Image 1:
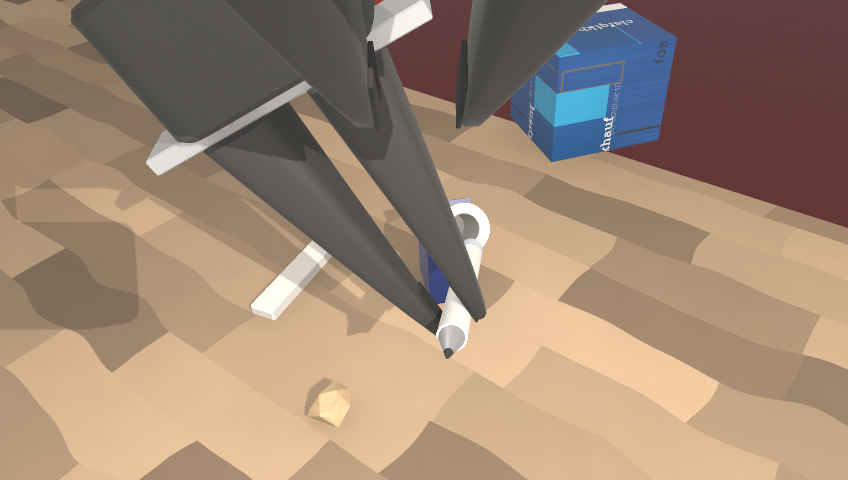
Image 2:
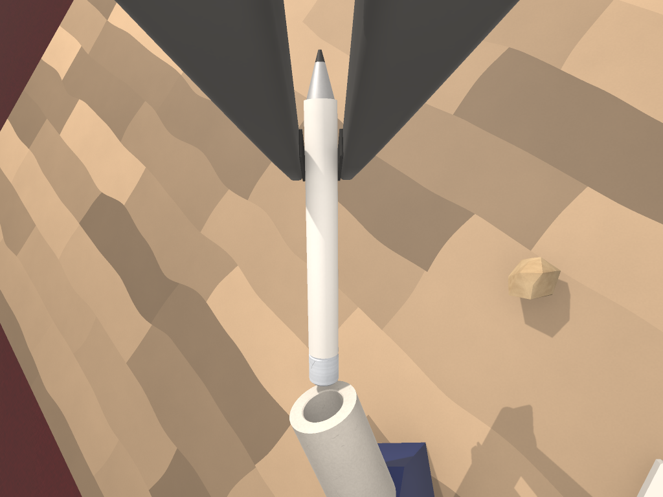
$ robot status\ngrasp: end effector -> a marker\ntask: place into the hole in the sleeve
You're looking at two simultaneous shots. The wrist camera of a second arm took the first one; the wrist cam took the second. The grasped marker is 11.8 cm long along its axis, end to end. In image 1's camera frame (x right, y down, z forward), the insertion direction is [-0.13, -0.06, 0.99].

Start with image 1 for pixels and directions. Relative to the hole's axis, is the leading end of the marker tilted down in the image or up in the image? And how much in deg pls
14.6° up
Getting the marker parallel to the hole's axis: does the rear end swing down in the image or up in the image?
Up
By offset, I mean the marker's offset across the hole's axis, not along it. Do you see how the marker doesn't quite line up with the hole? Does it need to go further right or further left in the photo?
It needs to go further left.
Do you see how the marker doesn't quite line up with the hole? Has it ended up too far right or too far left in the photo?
It's ended up too far right.
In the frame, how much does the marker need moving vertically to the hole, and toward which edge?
9.7 mm, toward the top edge
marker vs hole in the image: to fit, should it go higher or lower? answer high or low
high
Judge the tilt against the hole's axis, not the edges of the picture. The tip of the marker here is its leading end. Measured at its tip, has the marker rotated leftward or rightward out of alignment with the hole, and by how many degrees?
Rightward, 14.5°
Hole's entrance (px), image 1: (464, 229)
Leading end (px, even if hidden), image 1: (471, 248)
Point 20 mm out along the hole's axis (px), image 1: (471, 230)
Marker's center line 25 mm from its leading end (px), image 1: (467, 265)
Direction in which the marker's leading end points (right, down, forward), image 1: [0.13, -0.31, 0.94]
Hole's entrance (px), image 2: (322, 405)
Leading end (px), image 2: (323, 380)
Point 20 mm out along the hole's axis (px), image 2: (302, 360)
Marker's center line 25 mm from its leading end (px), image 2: (323, 318)
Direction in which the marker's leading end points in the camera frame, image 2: [0.01, 0.98, 0.21]
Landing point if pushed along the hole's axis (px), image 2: (326, 386)
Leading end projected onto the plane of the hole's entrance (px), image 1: (470, 248)
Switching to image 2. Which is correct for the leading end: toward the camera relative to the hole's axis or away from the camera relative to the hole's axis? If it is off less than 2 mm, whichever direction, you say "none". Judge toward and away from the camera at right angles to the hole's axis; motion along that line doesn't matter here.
Away
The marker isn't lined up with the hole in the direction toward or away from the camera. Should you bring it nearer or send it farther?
Nearer
